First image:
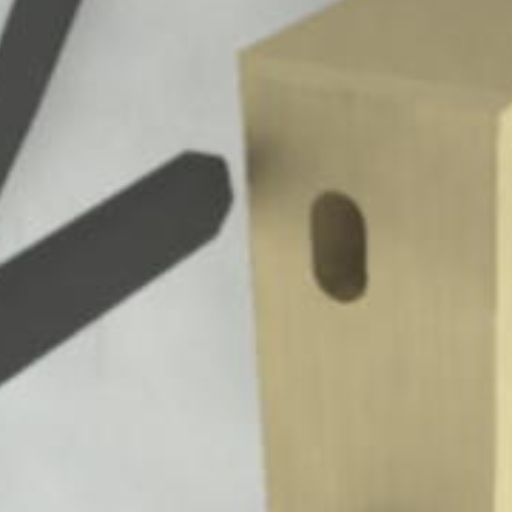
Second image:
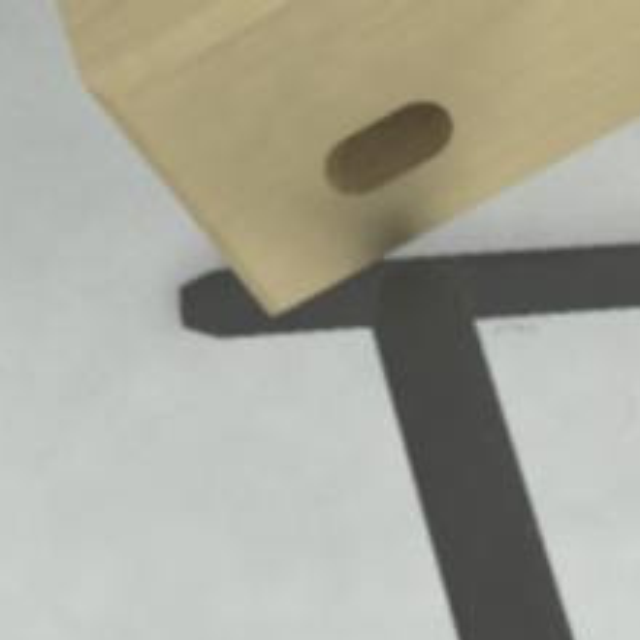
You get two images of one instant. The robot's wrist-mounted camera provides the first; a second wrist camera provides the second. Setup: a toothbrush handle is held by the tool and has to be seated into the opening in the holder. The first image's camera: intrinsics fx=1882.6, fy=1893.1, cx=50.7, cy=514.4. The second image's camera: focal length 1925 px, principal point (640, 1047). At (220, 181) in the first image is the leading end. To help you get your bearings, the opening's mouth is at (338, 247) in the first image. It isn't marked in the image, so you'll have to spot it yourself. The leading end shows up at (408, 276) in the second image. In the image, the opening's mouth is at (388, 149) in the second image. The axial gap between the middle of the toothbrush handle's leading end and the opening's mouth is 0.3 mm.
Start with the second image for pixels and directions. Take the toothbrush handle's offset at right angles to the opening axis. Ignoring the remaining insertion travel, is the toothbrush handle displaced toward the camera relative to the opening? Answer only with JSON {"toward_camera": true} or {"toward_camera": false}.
{"toward_camera": false}

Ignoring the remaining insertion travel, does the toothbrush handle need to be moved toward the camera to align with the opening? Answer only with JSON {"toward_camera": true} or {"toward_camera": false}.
{"toward_camera": true}

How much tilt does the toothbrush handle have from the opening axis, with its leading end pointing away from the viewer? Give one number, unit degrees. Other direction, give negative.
6

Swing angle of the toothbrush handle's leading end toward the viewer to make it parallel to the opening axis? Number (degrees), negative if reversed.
6

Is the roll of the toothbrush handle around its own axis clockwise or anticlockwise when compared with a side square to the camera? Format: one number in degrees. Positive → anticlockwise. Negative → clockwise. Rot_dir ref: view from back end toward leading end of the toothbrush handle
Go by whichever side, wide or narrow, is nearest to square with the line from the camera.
21

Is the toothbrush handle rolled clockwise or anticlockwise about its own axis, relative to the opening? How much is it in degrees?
Anticlockwise, 8°

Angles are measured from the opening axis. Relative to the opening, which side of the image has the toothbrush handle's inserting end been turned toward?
Right
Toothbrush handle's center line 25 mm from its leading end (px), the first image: (64, 283)
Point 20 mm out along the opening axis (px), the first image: (199, 338)
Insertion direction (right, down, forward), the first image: [0.66, -0.45, 0.60]
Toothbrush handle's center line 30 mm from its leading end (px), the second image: (491, 557)
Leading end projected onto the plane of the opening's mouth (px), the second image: (406, 273)
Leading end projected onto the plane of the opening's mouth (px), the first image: (222, 180)

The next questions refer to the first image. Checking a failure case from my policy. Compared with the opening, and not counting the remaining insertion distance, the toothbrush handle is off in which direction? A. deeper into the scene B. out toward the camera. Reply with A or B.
A
